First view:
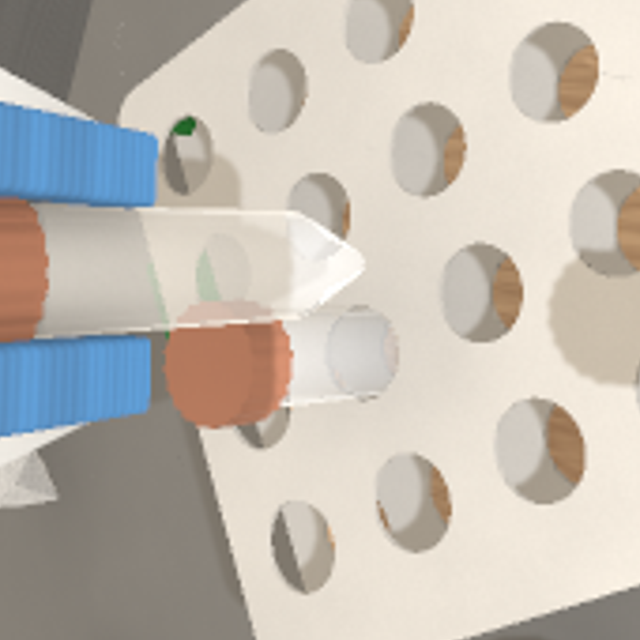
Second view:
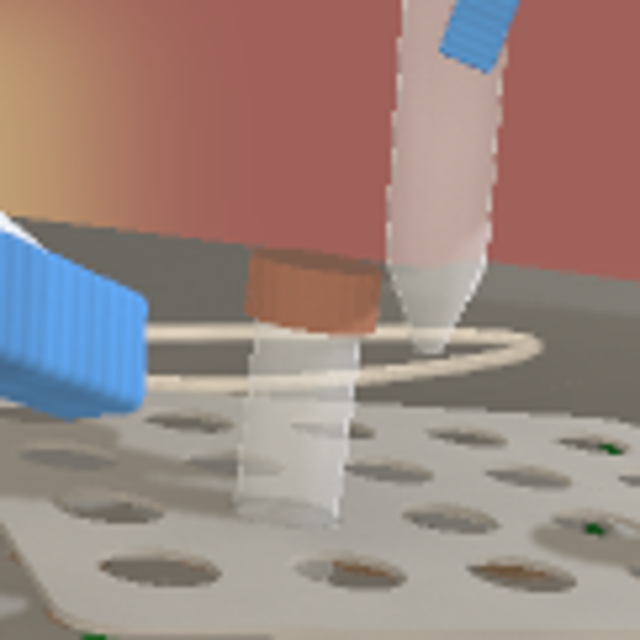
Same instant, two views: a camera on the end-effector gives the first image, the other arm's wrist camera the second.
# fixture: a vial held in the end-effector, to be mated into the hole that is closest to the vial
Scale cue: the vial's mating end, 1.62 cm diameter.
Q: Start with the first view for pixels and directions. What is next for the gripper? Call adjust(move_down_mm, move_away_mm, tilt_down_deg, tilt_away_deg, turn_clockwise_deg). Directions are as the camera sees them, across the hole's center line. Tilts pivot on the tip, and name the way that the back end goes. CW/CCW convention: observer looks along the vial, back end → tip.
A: adjust(4.6, -7.3, -2, -4, 0)
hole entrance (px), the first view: (479, 293)
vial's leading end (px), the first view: (354, 263)
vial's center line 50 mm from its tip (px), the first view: (89, 270)
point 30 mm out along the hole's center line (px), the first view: (375, 293)
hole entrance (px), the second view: (448, 517)
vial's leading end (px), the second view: (428, 351)
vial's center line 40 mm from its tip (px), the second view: (448, 96)
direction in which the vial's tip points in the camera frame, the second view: [-0.10, 0.92, 0.38]
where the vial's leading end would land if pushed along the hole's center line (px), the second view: (405, 503)
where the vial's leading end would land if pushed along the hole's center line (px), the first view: (444, 266)
